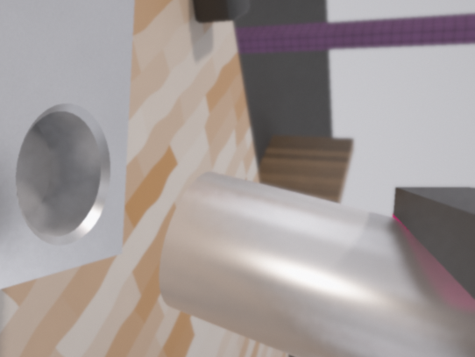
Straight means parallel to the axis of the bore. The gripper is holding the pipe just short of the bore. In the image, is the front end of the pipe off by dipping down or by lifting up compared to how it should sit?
up

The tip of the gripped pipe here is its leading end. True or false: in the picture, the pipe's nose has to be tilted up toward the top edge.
False

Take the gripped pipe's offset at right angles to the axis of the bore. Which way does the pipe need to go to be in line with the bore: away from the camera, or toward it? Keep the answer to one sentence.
It needs to go toward the camera.

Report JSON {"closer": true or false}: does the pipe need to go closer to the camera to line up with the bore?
{"closer": true}

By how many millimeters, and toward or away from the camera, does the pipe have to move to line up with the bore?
2.7 mm toward the camera.

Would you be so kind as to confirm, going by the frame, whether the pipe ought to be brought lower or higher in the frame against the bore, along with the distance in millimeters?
Higher, 12.2 mm
